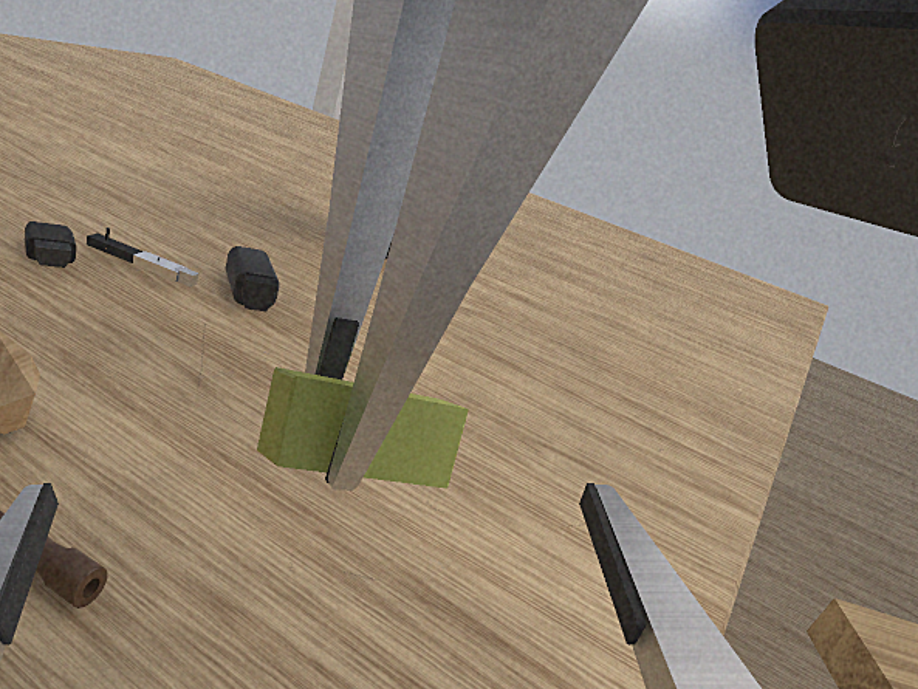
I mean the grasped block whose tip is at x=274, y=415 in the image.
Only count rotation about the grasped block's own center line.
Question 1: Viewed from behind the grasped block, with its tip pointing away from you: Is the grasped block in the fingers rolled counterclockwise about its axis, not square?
No

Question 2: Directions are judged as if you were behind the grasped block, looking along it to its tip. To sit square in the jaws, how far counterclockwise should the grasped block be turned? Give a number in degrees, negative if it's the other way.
16
